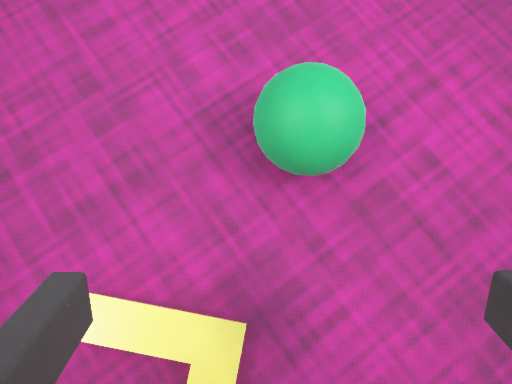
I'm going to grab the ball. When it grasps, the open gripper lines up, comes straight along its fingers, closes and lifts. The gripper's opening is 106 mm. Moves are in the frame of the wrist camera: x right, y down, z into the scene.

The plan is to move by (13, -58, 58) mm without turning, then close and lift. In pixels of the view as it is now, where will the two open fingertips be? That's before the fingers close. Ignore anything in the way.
(181, 119) and (438, 119)

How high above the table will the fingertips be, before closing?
28 mm

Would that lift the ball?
Yes.
